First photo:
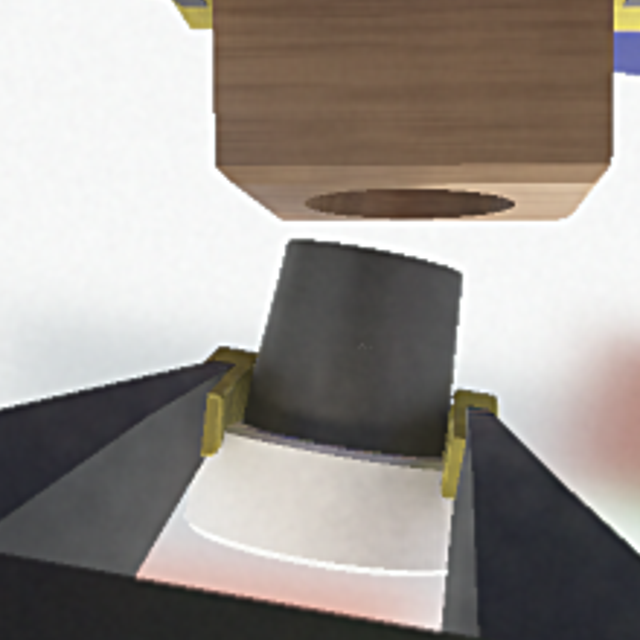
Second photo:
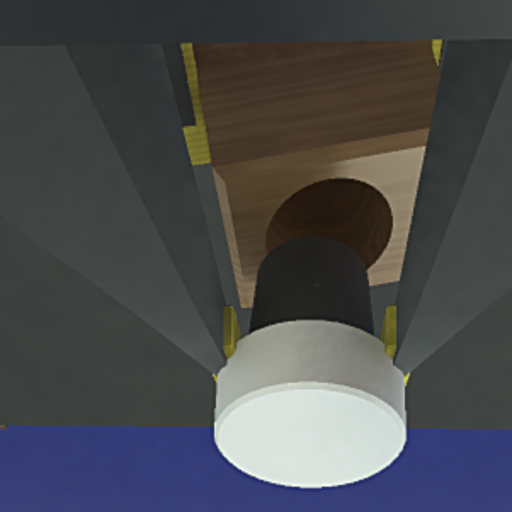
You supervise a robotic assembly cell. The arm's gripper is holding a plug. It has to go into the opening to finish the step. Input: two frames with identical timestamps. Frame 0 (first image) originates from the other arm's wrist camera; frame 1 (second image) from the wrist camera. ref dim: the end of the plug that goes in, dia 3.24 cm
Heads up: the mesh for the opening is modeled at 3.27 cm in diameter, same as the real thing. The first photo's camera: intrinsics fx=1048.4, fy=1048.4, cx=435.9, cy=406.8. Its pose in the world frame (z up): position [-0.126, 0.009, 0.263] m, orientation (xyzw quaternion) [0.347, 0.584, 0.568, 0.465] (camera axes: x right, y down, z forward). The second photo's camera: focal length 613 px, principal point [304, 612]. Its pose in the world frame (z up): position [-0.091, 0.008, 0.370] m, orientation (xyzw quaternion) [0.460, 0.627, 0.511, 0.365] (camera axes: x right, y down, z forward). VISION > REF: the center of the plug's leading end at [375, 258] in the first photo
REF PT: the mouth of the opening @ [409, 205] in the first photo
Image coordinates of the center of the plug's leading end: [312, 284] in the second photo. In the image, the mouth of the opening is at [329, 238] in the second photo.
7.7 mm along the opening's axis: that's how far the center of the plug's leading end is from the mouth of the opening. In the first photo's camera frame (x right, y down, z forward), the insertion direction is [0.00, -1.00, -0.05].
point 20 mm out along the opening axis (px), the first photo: [410, 334]
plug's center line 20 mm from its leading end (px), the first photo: [354, 380]
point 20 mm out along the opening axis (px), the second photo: [343, 304]
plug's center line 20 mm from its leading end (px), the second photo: [311, 350]
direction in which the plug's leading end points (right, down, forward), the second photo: [0.02, -0.96, 0.27]
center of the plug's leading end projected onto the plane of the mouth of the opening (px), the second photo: [307, 260]
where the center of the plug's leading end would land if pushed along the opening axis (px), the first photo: [375, 210]
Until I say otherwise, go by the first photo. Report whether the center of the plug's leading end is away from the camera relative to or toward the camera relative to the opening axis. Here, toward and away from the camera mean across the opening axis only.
away
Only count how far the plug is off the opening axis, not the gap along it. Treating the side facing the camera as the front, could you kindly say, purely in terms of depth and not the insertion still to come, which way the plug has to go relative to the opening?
Toward the front
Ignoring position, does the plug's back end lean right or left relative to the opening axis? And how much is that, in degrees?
10° left
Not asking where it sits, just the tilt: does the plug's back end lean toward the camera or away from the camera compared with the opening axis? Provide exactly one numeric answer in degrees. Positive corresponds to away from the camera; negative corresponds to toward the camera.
-1
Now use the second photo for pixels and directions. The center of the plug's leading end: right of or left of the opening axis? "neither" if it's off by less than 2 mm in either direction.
left
